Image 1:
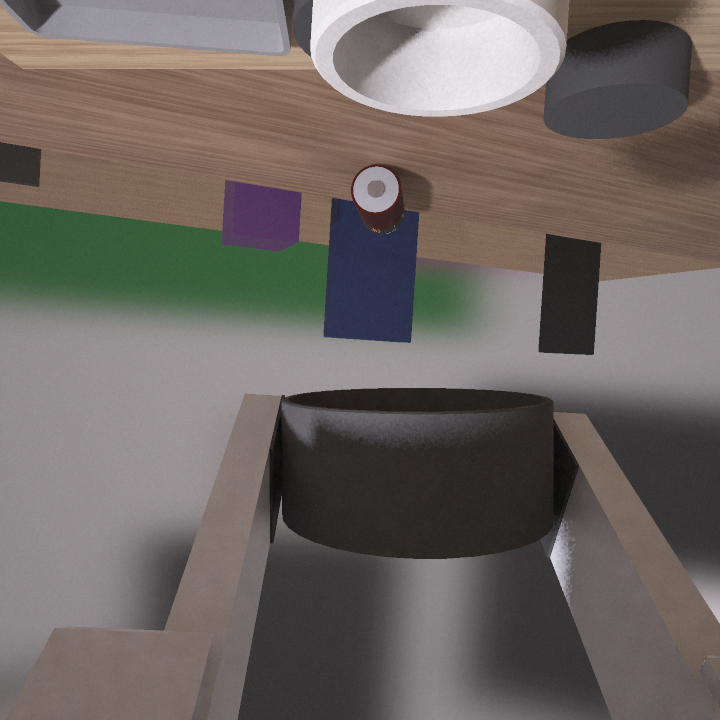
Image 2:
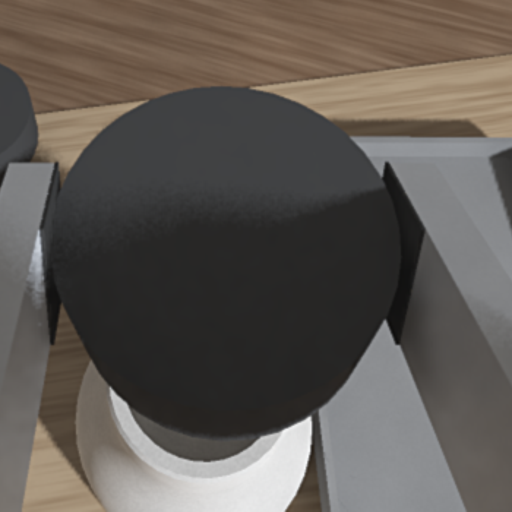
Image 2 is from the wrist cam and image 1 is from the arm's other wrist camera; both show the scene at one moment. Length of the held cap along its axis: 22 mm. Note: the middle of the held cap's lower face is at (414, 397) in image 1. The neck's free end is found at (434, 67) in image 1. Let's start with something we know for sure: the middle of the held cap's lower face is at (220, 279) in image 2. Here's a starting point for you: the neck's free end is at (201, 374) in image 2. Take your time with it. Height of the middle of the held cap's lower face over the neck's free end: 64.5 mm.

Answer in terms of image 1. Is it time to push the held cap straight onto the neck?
Not yet. Swing the held cap's back end 4° to the left, pivoting on its leading end. Then guide it straight on.
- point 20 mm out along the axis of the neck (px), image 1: (427, 169)
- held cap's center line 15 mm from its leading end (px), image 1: (414, 473)
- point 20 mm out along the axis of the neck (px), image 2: (206, 351)
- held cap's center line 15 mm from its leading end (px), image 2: (221, 244)
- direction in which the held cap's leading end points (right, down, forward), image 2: [0.07, 0.58, 0.82]
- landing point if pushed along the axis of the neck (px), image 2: (200, 374)
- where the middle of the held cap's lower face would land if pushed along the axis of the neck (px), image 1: (435, 66)
